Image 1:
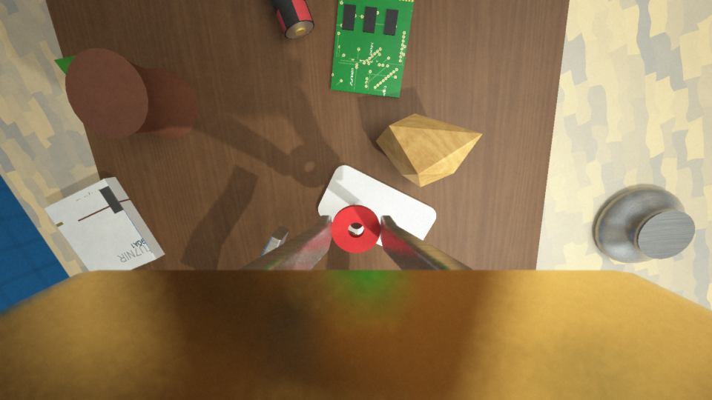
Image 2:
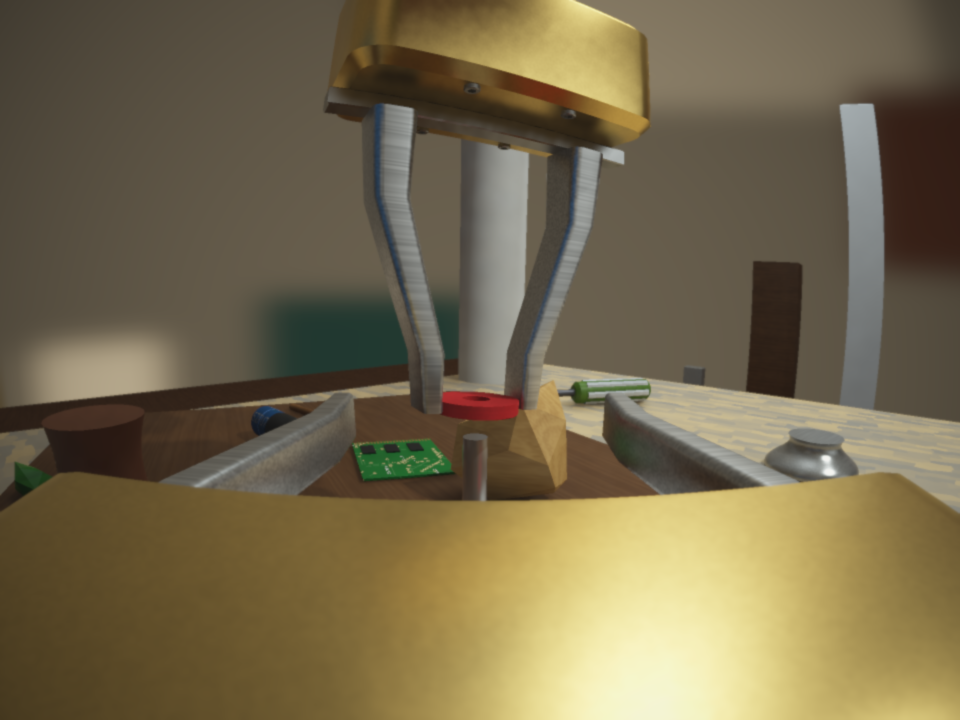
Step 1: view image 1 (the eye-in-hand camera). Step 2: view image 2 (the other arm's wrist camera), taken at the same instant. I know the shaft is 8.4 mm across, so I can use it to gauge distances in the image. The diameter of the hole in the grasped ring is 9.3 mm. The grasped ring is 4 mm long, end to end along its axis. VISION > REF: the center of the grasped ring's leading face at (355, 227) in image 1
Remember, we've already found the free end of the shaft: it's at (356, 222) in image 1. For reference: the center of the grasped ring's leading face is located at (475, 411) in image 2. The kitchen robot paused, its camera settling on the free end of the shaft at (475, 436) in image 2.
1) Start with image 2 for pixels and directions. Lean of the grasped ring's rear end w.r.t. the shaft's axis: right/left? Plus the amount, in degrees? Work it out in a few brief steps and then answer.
Leading end at (475, 411)
10 mm back along its center line: (477, 381)
If it were straight, that would be at (476, 381)
The difference has a component of 1.1 px right
At about 3.03 px/mm, that's 1.1 / 3.03 = 0.4 mm
Its rear end leans asin(0.4 / 10) = 2° that way, so its leading end points left
=> 2° right
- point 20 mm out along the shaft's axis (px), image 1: (355, 234)
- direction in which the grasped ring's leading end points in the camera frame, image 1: [0.00, -0.23, 0.97]
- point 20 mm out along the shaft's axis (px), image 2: (476, 378)
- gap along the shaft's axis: 8.8 mm
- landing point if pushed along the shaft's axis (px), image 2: (475, 436)
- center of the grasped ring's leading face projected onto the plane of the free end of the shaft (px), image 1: (356, 222)
